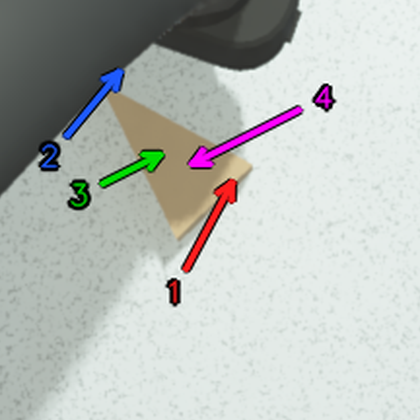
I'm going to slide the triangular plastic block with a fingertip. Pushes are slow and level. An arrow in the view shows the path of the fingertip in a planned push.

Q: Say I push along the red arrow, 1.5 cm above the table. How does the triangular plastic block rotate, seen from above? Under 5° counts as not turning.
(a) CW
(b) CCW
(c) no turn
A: b

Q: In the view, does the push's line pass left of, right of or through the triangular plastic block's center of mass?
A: Right of it

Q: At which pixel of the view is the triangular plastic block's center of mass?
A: (176, 164)

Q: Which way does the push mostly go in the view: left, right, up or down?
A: up

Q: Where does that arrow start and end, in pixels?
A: From (186, 269) to (232, 182)
